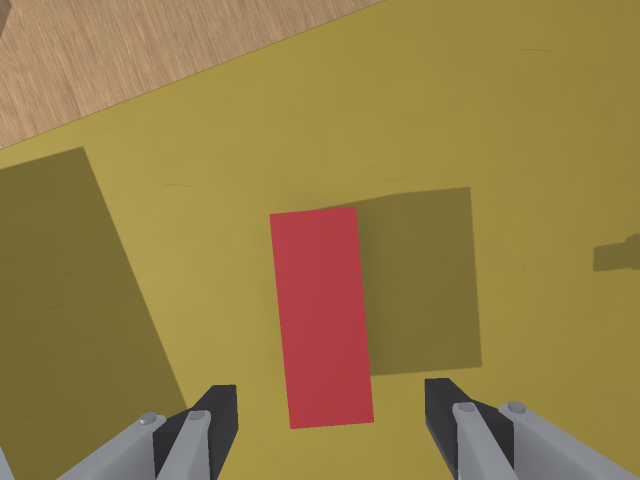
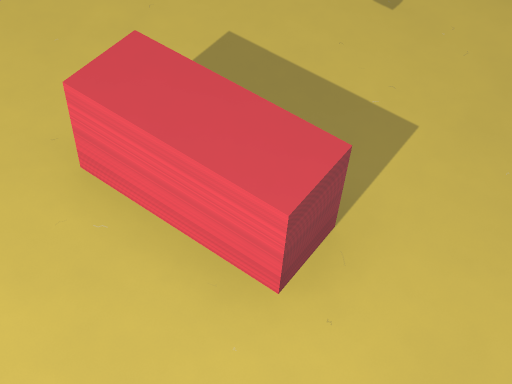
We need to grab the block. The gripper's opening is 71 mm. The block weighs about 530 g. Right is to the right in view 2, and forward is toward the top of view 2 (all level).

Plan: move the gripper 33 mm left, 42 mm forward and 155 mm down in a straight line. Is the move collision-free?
No.
